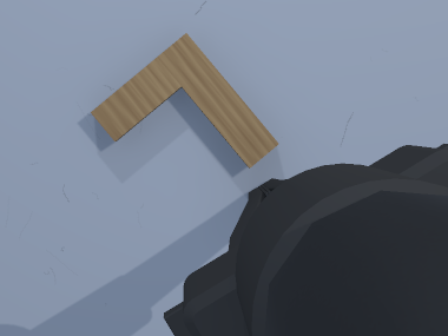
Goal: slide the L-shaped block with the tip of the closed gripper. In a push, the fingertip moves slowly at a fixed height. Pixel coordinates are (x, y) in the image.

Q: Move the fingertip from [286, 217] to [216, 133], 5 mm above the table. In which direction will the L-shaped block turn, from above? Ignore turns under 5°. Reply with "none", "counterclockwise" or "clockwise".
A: none
